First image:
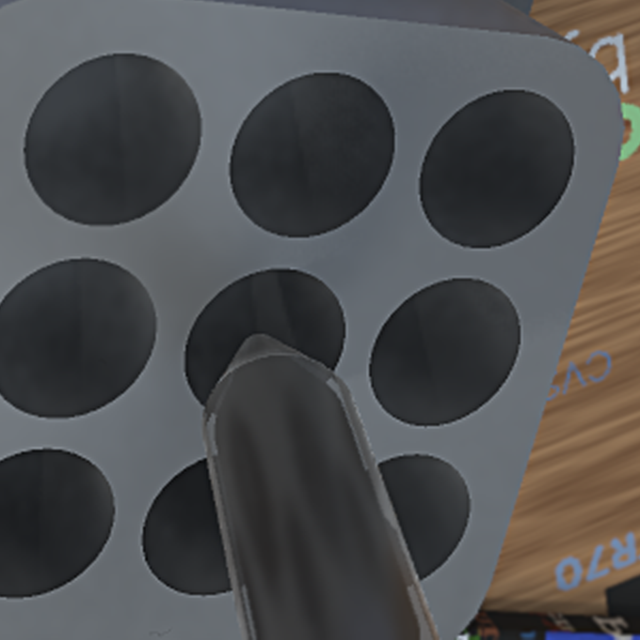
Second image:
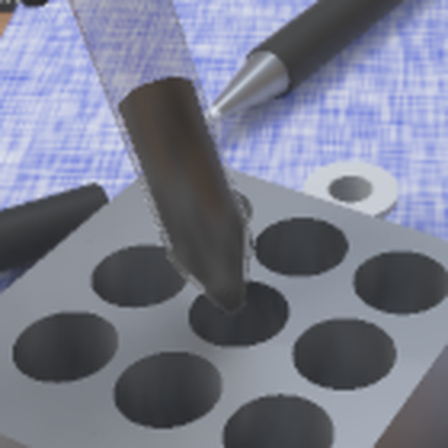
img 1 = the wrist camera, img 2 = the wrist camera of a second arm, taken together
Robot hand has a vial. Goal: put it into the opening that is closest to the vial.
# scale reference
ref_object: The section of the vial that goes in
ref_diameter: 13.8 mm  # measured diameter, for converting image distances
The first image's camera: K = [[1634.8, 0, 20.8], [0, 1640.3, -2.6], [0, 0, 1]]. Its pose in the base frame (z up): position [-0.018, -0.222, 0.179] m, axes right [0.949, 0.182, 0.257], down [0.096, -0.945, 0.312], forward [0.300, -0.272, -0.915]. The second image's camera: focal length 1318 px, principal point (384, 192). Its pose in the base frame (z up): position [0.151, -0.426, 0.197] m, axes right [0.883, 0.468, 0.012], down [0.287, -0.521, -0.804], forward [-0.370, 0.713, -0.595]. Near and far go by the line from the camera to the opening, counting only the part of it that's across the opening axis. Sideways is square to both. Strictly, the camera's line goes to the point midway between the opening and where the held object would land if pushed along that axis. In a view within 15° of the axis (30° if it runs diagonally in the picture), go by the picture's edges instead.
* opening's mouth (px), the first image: (265, 346)
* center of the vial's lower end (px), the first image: (258, 349)
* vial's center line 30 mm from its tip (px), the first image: (314, 550)
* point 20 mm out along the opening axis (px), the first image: (358, 466)
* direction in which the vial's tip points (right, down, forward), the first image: [-0.01, -0.32, 0.95]
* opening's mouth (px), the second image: (239, 312)
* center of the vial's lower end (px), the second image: (233, 308)
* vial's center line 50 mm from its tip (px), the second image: (135, 40)
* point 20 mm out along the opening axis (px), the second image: (232, 216)
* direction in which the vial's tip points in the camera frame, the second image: [0.23, 0.83, 0.52]
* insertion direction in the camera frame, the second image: [-0.01, 0.80, 0.59]
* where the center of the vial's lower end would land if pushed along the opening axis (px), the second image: (233, 311)
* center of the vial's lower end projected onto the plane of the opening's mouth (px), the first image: (256, 346)
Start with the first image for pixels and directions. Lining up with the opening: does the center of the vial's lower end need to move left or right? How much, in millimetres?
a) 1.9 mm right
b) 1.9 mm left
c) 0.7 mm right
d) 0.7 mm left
c
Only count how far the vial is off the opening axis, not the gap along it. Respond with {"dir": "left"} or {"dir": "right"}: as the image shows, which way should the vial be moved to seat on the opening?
{"dir": "right"}
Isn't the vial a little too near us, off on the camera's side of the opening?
Yes
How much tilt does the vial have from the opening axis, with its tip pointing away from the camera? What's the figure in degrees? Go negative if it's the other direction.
9
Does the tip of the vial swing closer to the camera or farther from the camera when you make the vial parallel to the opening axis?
closer
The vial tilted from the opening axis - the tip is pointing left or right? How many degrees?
right, 12°
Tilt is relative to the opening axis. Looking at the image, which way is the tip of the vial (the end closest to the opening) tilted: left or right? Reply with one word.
right
